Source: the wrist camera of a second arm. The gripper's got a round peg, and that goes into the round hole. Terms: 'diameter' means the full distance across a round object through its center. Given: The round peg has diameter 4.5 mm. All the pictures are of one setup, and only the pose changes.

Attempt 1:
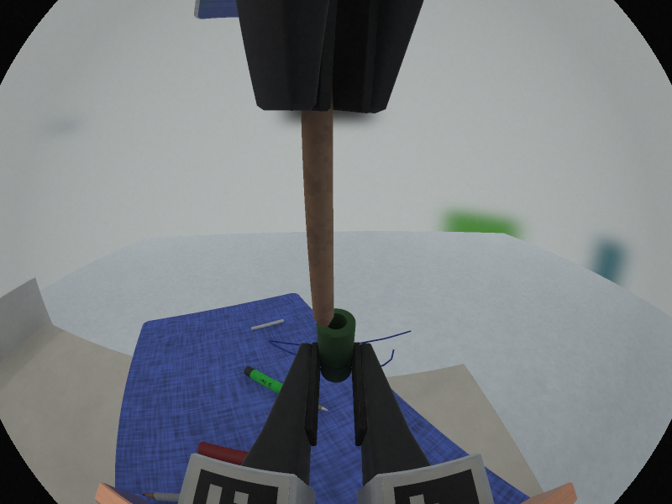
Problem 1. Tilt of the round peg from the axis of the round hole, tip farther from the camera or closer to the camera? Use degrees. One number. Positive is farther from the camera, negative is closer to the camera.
0
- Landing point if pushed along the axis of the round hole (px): (324, 329)

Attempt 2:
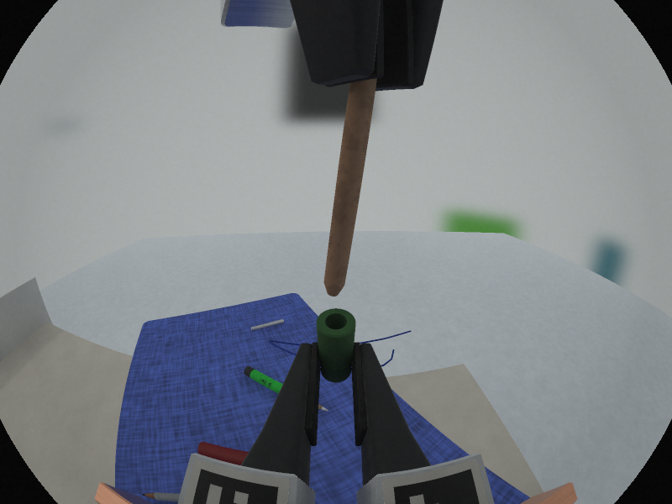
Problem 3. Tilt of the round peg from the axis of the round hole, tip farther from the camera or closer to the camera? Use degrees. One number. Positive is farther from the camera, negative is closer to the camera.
-6
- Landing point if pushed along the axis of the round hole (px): (333, 318)

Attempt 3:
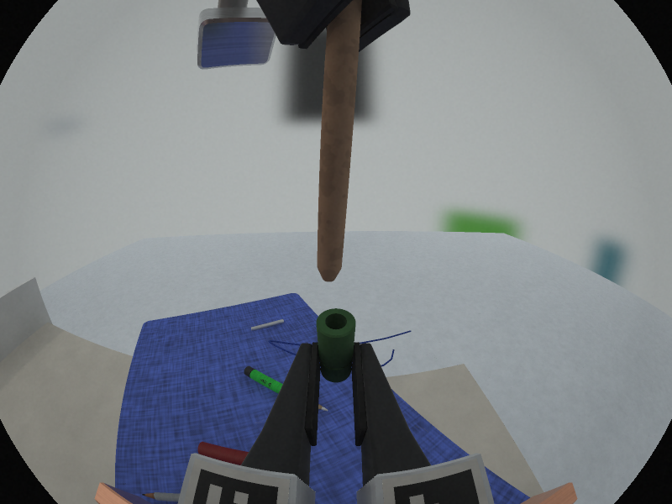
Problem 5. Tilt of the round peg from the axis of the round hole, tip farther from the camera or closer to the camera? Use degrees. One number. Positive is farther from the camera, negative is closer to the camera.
1
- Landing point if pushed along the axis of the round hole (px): (330, 329)

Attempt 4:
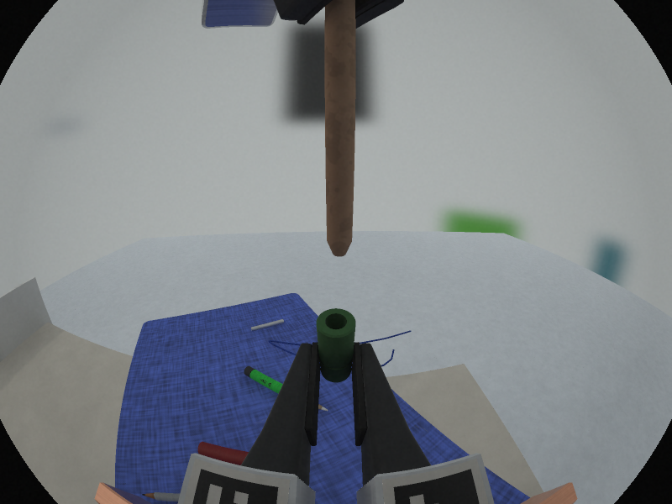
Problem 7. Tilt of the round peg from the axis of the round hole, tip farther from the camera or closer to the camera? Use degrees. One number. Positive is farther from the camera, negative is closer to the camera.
0
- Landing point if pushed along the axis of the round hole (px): (338, 324)

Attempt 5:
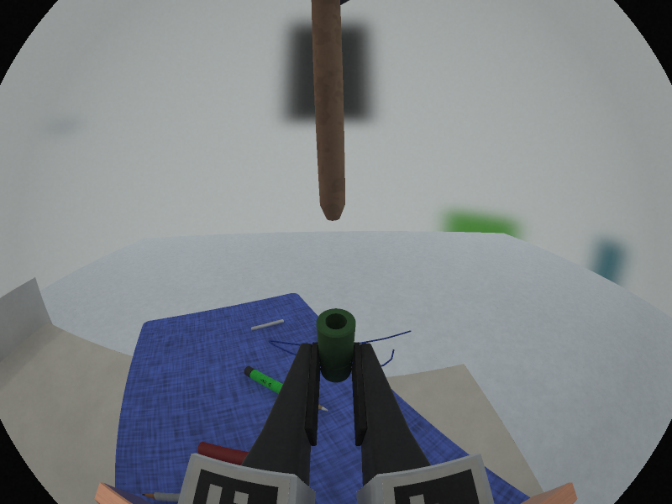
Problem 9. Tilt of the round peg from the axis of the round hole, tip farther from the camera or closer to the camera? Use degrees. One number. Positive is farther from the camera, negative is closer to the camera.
1
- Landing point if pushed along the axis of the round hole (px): (333, 316)

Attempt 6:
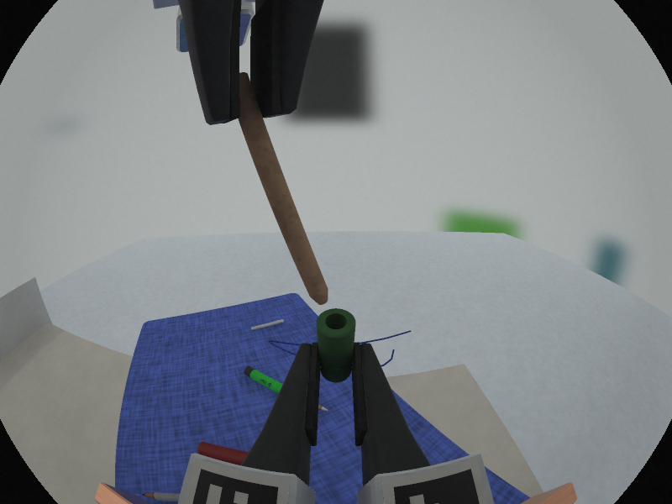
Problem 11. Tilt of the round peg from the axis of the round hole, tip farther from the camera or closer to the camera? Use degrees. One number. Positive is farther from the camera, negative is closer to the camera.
-8
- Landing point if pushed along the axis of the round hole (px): (323, 315)

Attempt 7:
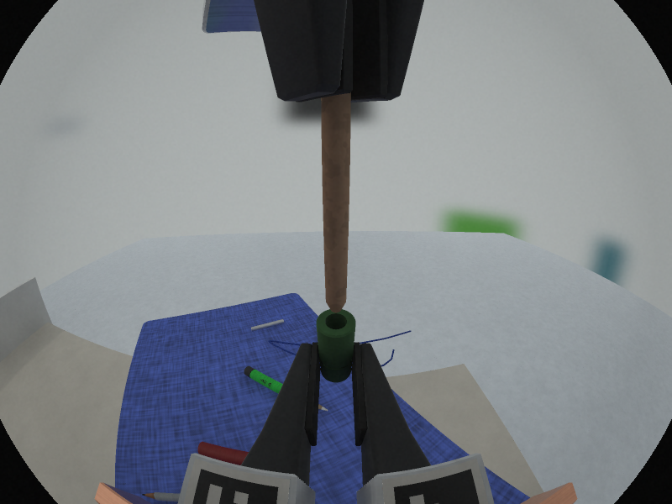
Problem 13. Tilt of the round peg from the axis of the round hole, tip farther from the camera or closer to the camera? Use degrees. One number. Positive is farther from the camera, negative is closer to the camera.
0
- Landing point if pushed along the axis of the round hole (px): (335, 321)

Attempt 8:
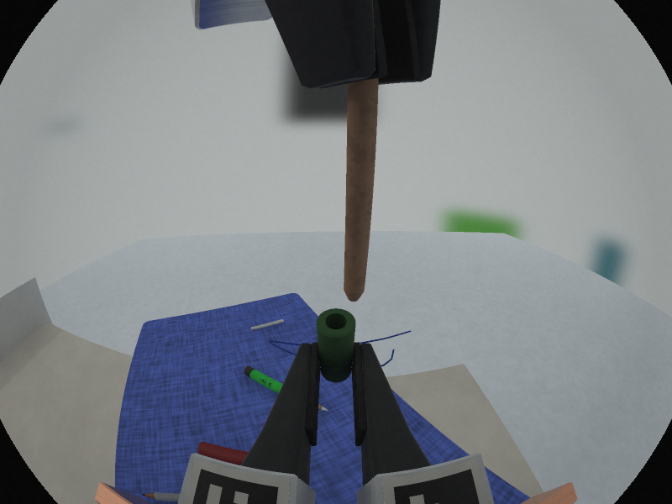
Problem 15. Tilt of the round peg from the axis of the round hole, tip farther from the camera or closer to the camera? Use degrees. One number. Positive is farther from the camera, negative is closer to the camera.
3
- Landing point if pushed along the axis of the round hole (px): (352, 318)
